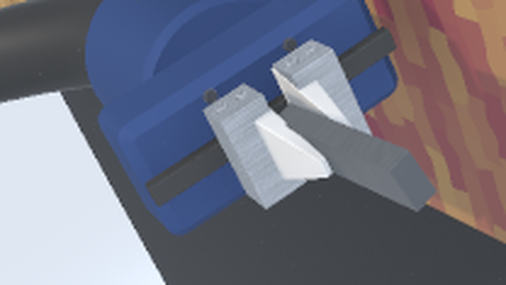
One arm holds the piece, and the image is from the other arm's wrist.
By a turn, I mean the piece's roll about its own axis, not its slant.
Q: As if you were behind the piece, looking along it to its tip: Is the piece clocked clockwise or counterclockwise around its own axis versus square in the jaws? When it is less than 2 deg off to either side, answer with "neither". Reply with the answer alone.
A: clockwise
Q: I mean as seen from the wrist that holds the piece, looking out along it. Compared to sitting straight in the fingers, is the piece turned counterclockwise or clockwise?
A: clockwise
